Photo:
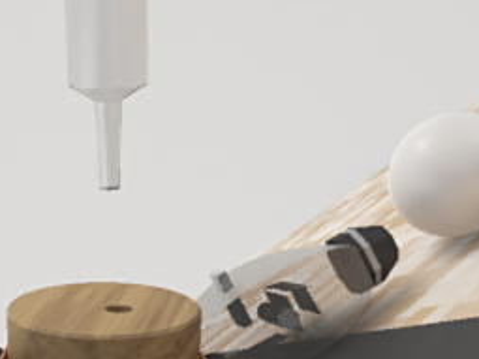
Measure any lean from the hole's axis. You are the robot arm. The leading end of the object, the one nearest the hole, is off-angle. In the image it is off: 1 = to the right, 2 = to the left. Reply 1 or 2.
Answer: 1
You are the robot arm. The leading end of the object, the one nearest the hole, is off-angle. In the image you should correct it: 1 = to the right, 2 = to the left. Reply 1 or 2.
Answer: 2
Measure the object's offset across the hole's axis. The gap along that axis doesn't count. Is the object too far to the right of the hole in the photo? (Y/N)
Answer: N
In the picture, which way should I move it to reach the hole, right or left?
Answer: right
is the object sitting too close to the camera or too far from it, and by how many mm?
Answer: too far from the camera, 3.4 mm
